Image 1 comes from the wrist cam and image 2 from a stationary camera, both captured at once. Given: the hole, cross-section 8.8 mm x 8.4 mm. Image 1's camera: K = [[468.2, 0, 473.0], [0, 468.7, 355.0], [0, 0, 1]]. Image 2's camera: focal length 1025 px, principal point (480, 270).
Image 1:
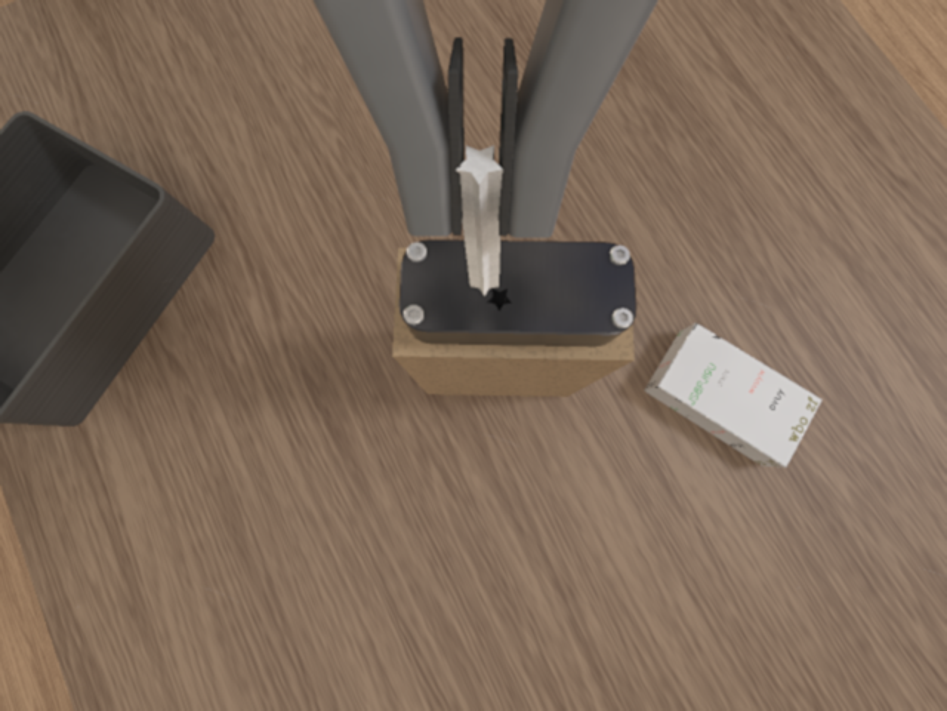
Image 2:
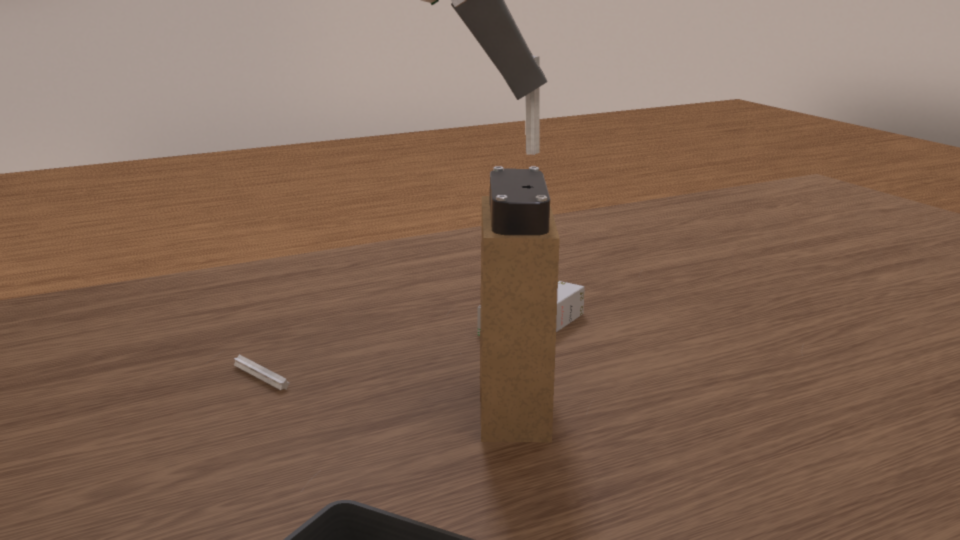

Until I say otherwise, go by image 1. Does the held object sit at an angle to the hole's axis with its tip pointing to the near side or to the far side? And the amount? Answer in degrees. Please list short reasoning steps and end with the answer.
If it were straight, the held object would be seen about 20° from end-on
It's seen about 22° from end-on
Its rear end leans 22 - 20 = 2° to the far side, so its tip points to the near side
So: Near side, 2°
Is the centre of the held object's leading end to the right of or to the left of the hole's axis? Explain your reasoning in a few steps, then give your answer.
Tip at (484, 281), hole at (499, 298)
Gap along the axis ≈ 21.6 mm
Pushed straight in, it lands at (483, 304)
Its miss has a component of 15.3 px left
Scale that way ≈ 2.97 px/mm
Offset = 15.3 / 2.97 = 5.2 mm
So: Left
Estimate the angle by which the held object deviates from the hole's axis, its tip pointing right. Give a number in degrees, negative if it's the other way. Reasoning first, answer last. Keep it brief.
Tip at (484, 281)
50 mm back along its center line: (480, 180)
If it were straight, that would be at (489, 189)
The difference has a component of 9.7 px left
At about 5.35 px/mm, that's 9.7 / 5.35 = 1.8 mm
Its rear end leans asin(1.8 / 50) = 2° that way, so its tip points right
So: 2
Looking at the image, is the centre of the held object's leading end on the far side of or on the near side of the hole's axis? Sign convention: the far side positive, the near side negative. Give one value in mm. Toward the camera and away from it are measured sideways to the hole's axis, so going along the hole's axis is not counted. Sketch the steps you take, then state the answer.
Image 1: tip at (484, 281), hole at (499, 298)
Image 2: tip at (532, 153), hole at (527, 187)
Let g be the gap along the axis, d the offset away from image 1's camera, and s the offset to the right in image 1
s ≈ -5.2 mm
In image 1 it looks 4.2 mm out along the axis: 0.31 g + 0.95 d + 0.05 s = 4.2
In image 2 it looks 19.6 mm out along the axis: 0.97 g + 0.01 d + 0.25 s = 19.6
Solving: g = 21.6 mm, d = -2.3 mm
So: -2.3
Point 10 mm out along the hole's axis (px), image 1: (500, 288)
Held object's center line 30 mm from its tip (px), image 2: (531, 101)
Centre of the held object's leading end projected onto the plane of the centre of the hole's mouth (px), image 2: (531, 189)
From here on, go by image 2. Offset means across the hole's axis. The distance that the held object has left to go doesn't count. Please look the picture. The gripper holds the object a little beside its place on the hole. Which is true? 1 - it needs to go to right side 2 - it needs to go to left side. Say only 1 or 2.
2
